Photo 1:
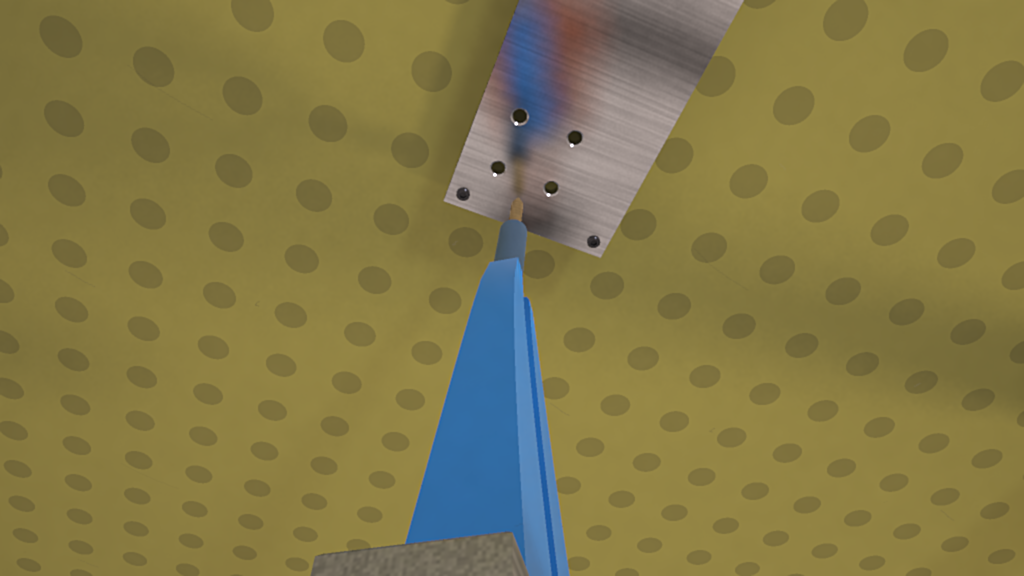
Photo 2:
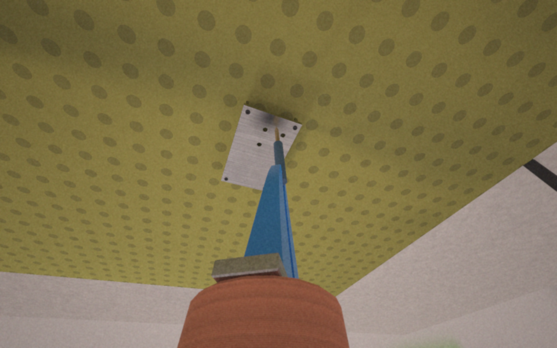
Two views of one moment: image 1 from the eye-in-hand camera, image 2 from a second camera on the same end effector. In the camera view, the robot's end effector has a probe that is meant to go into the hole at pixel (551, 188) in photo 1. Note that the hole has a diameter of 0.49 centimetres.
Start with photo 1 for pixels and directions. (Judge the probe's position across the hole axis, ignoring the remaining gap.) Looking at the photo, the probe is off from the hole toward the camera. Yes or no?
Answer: No
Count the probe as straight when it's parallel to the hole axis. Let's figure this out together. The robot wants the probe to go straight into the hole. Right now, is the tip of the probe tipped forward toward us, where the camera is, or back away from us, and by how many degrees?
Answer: Back away from us, 4 degrees.
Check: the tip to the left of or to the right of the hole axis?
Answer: left
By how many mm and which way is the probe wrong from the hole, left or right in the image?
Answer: 11.6 mm left
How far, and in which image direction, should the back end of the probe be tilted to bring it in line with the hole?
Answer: 2° to the right
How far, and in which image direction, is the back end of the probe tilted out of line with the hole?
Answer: 2° to the left
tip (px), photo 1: [518, 198]
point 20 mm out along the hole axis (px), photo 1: [552, 216]
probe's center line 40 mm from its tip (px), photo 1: [510, 249]
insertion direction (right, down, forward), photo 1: [0.03, -0.57, 0.82]
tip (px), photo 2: [276, 126]
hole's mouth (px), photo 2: [265, 130]
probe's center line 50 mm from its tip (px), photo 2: [279, 160]
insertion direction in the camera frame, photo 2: [-0.03, -0.68, 0.73]
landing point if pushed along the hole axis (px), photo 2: [276, 126]
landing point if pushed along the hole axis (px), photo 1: [518, 197]
